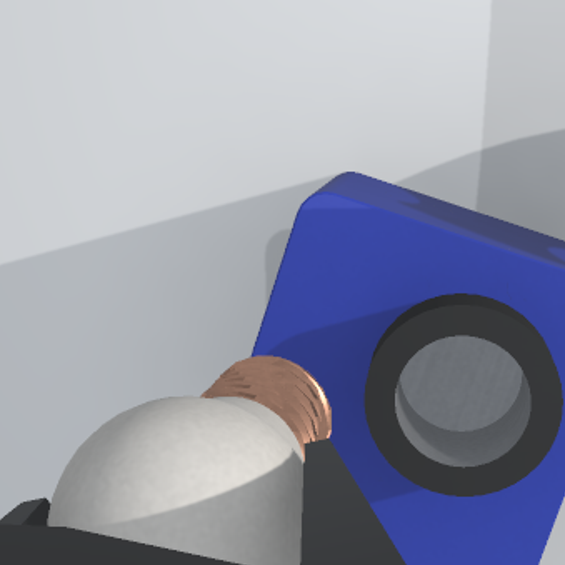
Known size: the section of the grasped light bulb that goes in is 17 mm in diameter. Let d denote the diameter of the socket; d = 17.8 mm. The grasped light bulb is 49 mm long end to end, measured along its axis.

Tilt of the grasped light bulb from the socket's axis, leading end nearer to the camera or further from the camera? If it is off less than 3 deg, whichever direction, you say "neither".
nearer

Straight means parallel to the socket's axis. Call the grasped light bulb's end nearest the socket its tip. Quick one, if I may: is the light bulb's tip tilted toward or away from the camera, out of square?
Toward

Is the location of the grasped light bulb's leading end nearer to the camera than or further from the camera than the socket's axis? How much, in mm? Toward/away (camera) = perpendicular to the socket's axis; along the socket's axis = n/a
7 mm further

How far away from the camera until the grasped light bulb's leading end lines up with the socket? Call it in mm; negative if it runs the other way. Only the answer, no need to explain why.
-7

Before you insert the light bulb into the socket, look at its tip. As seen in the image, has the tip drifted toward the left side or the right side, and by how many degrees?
The right side, 5.0 degrees
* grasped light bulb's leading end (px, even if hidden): (270, 413)
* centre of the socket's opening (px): (462, 401)
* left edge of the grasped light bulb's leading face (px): (215, 397)

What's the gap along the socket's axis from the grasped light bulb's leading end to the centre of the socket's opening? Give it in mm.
Can't tell exactly when looking along the axis: about 0 to 16 mm. A look from the side would settle it.
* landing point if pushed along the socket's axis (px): (274, 406)
